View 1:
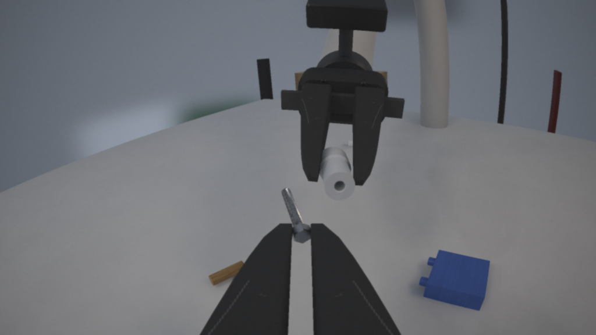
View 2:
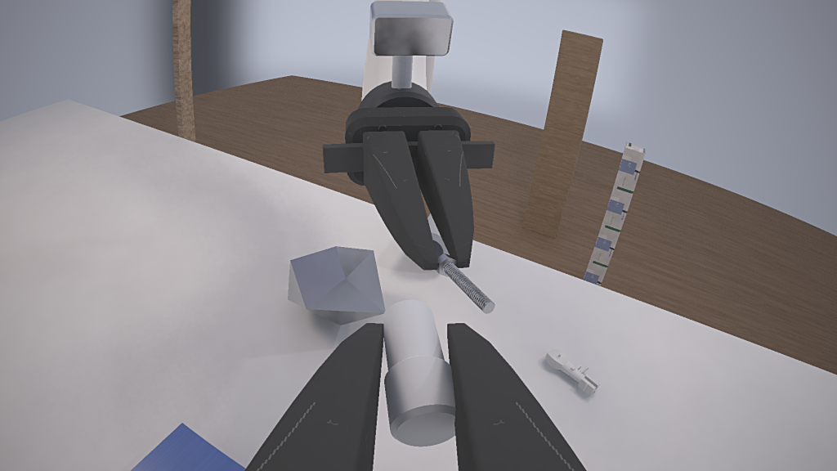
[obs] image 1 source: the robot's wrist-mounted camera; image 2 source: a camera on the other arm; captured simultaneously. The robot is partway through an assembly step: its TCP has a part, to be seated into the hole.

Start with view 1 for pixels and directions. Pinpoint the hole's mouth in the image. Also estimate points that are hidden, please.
x=339, y=186

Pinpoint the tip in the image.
x=285, y=191

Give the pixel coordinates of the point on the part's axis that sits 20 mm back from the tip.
x=294, y=214

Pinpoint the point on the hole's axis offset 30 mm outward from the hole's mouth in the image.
x=347, y=213

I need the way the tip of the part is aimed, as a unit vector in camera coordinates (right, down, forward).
[-0.23, -0.47, 0.85]

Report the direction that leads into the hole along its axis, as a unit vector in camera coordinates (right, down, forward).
[0.02, -0.35, 0.94]

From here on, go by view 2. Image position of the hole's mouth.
x=407, y=319

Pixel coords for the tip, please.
x=489, y=308

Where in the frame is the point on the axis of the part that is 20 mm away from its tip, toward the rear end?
x=462, y=281

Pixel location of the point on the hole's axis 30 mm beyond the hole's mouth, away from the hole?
x=397, y=264

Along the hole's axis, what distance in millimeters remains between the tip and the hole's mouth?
3.5 mm

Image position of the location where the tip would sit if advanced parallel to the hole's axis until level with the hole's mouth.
x=491, y=315

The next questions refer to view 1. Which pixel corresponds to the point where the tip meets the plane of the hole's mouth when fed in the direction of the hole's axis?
x=286, y=188

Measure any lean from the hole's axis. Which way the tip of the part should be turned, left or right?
It should be turned to the right.

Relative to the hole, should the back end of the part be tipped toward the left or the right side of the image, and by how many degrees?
Toward the left side, 13 degrees

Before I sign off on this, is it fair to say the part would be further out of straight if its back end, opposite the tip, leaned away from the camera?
Yes

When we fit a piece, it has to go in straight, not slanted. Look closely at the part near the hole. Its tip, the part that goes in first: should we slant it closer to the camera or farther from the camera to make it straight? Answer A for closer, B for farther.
B

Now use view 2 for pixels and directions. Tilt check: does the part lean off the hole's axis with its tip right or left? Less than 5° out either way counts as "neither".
right

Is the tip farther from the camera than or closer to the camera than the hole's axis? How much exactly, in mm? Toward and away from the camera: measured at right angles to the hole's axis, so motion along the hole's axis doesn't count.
9.5 mm farther

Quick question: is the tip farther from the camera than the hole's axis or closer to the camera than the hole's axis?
farther
